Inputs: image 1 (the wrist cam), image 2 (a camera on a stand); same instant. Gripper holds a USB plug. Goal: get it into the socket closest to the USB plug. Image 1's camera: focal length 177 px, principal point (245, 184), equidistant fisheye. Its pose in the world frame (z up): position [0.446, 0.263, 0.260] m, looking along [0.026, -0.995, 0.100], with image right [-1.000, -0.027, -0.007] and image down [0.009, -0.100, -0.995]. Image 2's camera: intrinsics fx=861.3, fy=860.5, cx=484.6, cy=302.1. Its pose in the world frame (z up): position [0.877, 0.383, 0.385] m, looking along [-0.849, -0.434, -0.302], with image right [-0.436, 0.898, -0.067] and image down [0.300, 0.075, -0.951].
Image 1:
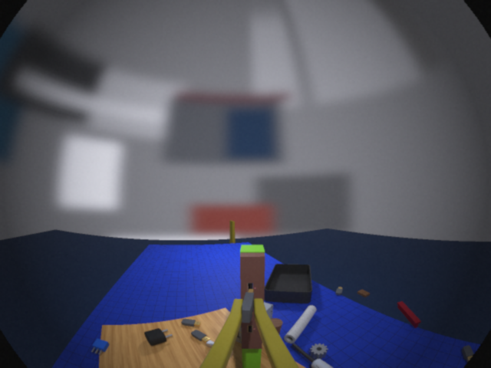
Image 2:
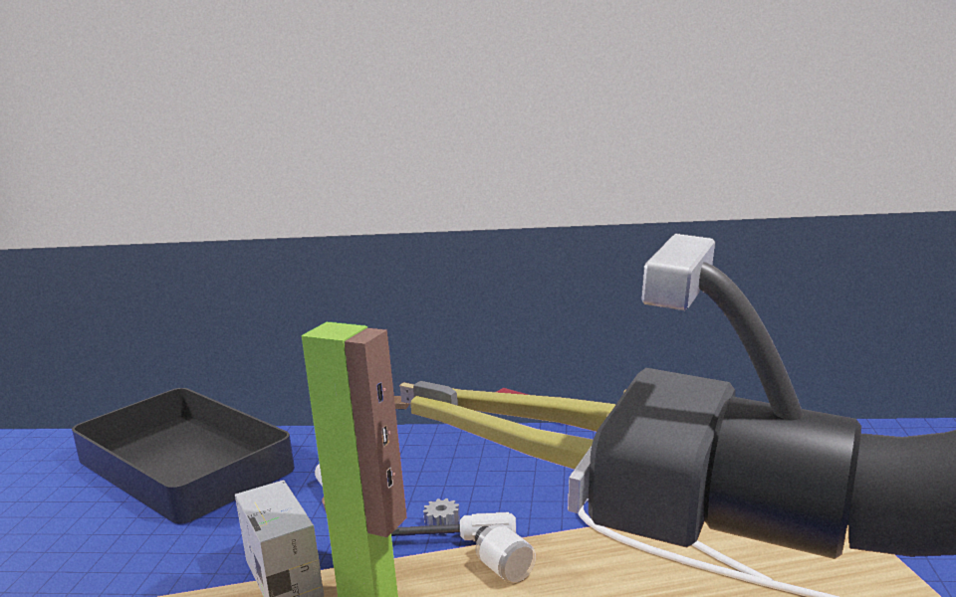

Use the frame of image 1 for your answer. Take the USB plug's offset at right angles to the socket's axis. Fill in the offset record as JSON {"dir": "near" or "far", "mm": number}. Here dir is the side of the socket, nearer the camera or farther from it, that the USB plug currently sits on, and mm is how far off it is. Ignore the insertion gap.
{"dir": "near", "mm": 2}
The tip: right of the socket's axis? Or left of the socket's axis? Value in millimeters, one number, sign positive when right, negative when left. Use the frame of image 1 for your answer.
1
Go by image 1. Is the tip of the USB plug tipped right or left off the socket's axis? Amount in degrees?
right, 6°
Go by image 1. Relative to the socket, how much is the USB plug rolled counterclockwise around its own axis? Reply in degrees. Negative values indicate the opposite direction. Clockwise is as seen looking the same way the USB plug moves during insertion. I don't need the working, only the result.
0
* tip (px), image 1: (251, 293)
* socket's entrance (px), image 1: (250, 288)
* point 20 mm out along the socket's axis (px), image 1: (250, 296)
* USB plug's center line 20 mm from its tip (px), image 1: (248, 303)
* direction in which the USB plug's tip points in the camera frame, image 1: [0.13, 0.09, 0.99]
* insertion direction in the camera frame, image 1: [0.03, 0.10, 0.99]
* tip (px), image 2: (402, 392)
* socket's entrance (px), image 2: (380, 392)
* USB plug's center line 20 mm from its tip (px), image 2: (427, 397)
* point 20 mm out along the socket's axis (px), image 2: (406, 396)
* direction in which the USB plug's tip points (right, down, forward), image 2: [-0.85, -0.11, 0.52]
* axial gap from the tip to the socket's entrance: 17 mm
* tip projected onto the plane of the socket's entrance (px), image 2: (380, 389)
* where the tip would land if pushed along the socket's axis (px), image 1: (251, 286)
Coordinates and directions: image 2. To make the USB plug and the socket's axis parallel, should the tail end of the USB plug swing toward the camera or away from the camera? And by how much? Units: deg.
away, 5°
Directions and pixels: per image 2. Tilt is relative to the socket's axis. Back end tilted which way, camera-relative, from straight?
Toward the camera.
